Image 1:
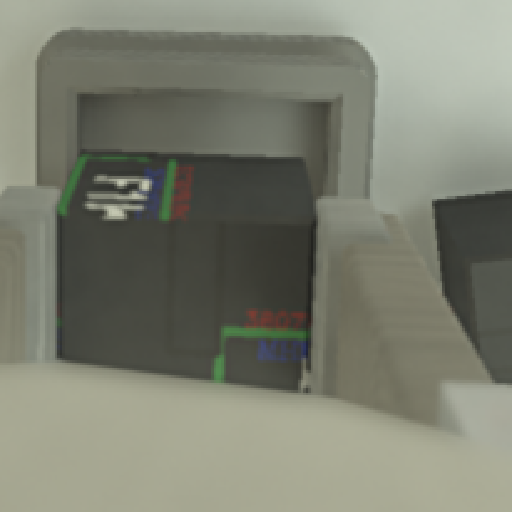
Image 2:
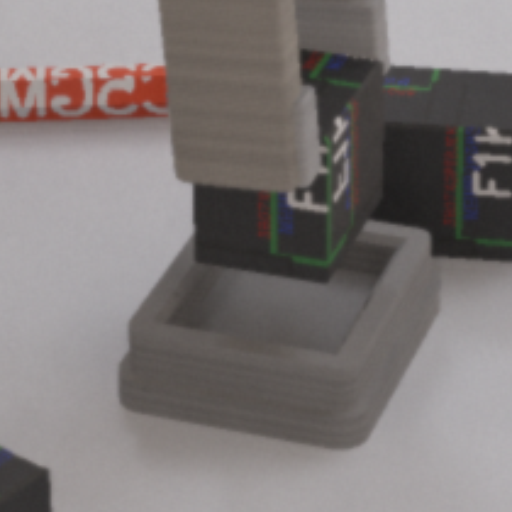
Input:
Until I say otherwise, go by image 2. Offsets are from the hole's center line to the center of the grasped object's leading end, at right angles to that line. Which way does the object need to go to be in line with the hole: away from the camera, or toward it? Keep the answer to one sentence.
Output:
It needs to go away from the camera.
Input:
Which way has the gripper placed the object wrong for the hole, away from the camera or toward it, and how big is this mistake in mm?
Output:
Toward the camera, 1.8 mm.
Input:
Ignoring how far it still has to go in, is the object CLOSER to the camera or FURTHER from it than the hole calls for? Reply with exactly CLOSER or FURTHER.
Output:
CLOSER
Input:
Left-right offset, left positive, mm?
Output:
-1.4 mm
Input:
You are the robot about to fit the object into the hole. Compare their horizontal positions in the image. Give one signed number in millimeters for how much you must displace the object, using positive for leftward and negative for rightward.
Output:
+1.4 mm
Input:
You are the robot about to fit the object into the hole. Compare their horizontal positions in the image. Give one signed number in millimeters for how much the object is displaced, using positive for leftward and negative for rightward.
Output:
-1.4 mm
